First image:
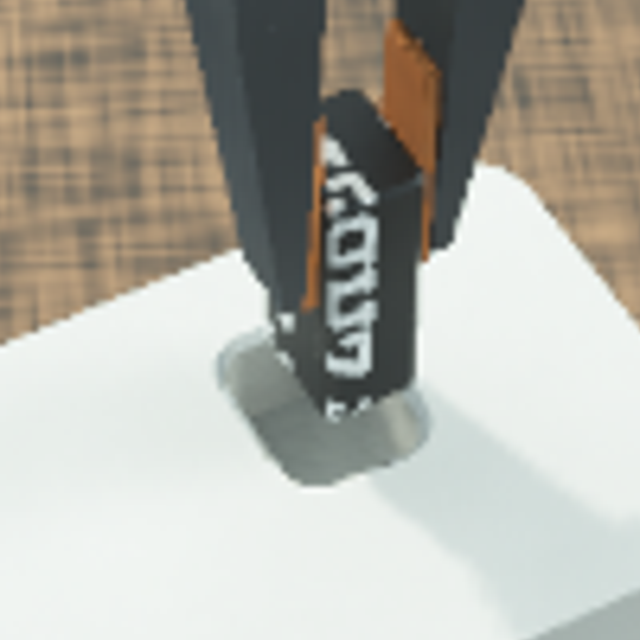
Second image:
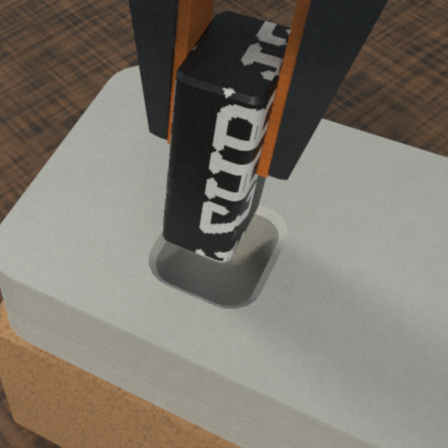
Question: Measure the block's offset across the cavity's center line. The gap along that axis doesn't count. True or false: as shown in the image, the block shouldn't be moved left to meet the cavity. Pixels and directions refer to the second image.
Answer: True
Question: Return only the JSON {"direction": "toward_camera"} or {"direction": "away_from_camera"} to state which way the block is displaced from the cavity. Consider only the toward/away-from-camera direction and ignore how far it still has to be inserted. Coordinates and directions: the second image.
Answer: {"direction": "away_from_camera"}
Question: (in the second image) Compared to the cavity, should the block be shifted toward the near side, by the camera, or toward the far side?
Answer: Toward the near side, 1 mm.
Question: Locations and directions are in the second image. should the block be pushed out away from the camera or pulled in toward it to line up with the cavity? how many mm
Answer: pulled in toward the camera, 1 mm
